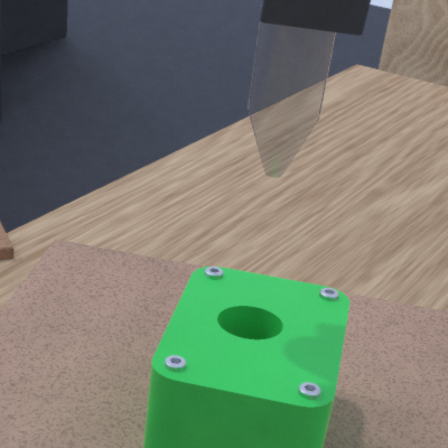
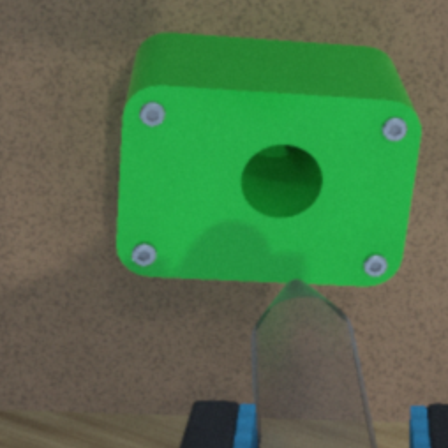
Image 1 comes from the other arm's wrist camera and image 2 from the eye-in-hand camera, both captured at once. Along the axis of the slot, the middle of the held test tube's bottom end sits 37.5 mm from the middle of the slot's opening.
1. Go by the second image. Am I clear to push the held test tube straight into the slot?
Yes. It's lined up and straight, so push it straight in.
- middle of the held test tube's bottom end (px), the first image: (273, 174)
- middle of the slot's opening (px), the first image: (250, 322)
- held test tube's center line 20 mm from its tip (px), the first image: (288, 82)
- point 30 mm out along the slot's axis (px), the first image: (269, 206)
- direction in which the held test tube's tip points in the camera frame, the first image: [-0.07, 0.82, 0.57]
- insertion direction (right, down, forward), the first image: [-0.07, 0.82, 0.57]
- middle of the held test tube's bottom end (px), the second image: (296, 289)
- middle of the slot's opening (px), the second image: (281, 181)
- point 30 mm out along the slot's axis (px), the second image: (292, 265)
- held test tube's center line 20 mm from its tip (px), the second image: (306, 368)
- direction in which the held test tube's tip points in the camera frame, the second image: [-0.07, -0.33, 0.94]
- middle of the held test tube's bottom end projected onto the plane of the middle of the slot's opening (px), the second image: (281, 180)
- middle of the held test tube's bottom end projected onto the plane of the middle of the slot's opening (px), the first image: (249, 322)
